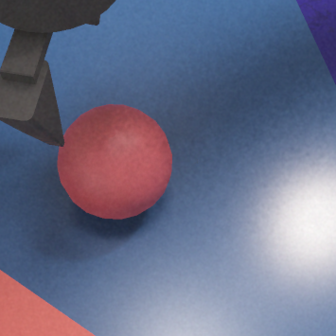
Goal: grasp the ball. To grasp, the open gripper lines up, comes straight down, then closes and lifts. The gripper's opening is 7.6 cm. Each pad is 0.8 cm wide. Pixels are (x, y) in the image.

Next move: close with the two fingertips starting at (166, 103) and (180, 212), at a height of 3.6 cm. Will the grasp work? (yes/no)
no
